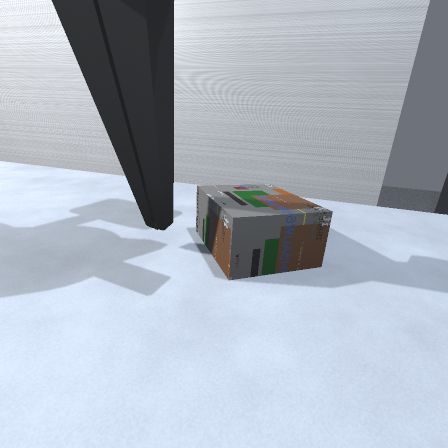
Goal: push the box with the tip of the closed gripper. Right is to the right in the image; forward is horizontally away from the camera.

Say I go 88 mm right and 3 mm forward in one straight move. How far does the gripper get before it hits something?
About 21 mm
